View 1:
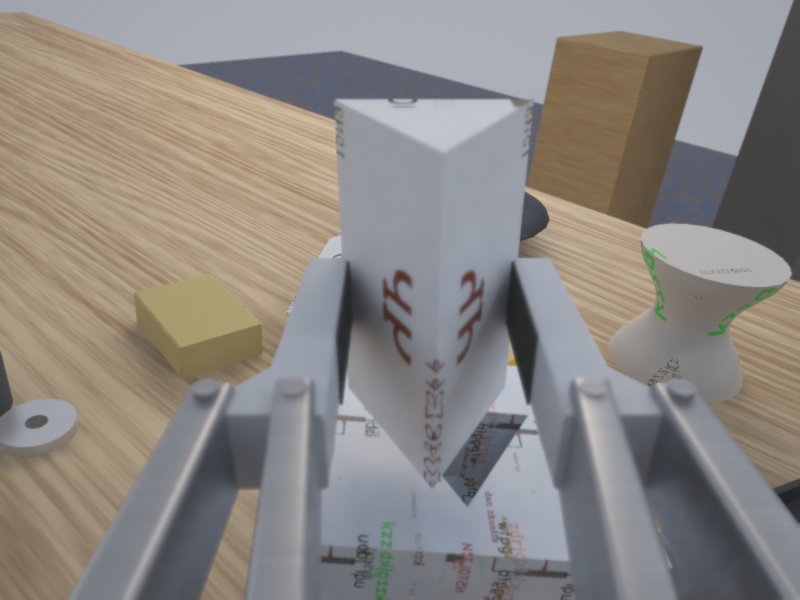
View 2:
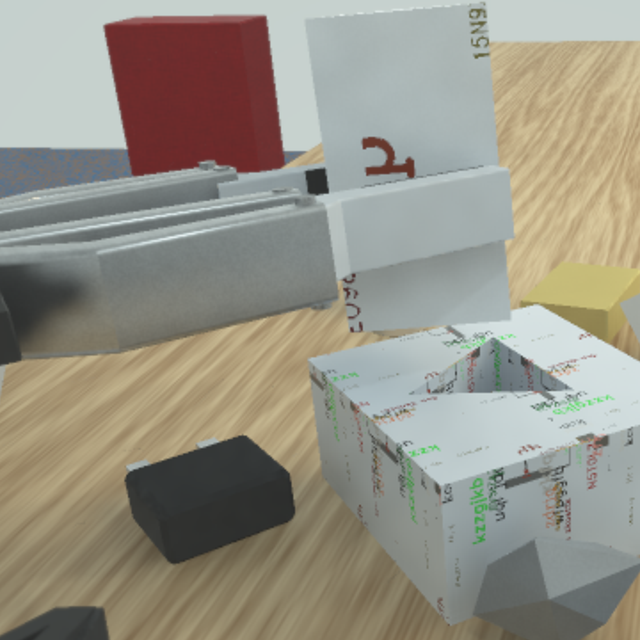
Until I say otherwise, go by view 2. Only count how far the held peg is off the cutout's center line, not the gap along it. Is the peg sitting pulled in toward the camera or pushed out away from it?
Pushed out away from the camera, 5.1 mm.

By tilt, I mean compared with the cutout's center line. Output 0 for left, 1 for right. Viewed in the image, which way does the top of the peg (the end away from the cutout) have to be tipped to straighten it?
1

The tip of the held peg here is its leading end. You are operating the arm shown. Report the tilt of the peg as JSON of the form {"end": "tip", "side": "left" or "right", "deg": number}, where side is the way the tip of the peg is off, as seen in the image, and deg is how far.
{"end": "tip", "side": "right", "deg": 3}

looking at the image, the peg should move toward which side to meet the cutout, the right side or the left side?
the right side

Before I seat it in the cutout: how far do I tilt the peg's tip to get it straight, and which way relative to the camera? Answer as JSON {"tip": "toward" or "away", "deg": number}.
{"tip": "away", "deg": 5}
